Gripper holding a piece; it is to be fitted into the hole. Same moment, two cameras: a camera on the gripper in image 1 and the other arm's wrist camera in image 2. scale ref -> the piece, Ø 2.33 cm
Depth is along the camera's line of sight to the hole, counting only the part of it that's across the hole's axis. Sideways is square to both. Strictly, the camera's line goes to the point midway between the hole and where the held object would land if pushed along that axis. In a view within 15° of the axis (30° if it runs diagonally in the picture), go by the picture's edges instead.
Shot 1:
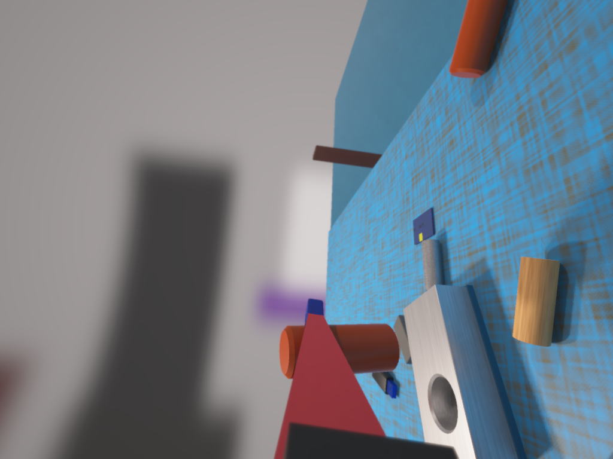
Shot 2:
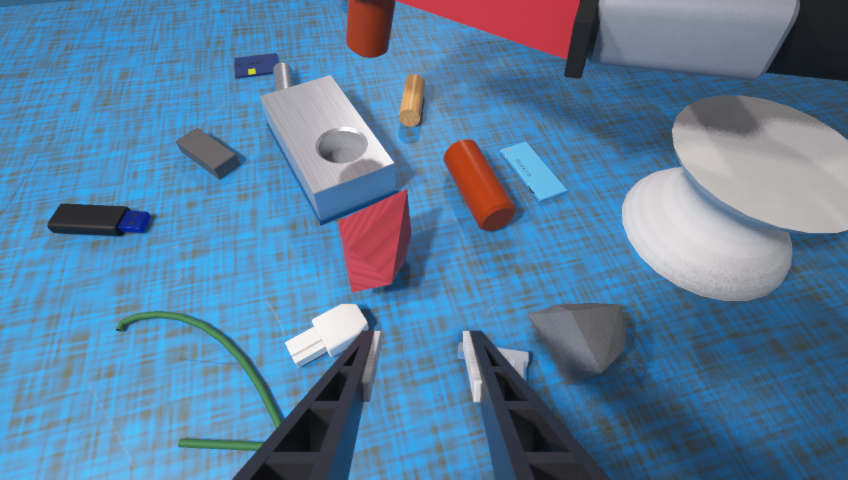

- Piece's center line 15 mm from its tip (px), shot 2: (369, 21)
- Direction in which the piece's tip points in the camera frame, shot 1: [0.95, 0.07, 0.30]
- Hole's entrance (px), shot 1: (441, 402)
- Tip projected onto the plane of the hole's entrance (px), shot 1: (461, 351)
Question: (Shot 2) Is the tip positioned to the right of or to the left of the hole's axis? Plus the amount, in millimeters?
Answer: 21 mm right
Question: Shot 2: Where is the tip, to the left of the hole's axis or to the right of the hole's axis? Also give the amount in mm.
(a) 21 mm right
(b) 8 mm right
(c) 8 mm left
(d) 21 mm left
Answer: a
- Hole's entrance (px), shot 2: (341, 144)
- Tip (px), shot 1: (389, 346)
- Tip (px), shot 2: (367, 46)
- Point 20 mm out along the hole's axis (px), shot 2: (337, 117)
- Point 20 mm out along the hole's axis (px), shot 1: (408, 401)
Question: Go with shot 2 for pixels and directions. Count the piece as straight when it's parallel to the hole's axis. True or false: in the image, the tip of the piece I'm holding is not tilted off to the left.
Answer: False
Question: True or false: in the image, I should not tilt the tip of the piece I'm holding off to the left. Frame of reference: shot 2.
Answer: True
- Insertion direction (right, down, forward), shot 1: [0.99, 0.11, 0.12]
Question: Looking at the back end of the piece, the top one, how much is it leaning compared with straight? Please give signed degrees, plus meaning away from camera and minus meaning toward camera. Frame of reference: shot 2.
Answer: -4°
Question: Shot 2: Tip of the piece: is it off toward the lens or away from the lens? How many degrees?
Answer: Away from the lens, 4°
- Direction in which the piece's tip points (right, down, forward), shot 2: [-0.20, 0.53, 0.83]
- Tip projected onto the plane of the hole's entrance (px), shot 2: (372, 107)
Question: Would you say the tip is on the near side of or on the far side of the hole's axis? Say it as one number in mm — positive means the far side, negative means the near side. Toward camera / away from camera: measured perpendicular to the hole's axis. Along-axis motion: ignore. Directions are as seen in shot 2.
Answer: 31
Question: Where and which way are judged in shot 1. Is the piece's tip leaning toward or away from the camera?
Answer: It's leaning away from the camera.
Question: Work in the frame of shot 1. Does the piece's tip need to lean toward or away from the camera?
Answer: It needs to lean toward the camera.
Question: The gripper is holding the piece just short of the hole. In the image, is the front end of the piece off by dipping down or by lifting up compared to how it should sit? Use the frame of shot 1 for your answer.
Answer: up
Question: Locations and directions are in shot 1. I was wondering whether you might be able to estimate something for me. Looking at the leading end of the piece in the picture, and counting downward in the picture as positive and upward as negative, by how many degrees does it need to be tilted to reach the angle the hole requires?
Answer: +6°
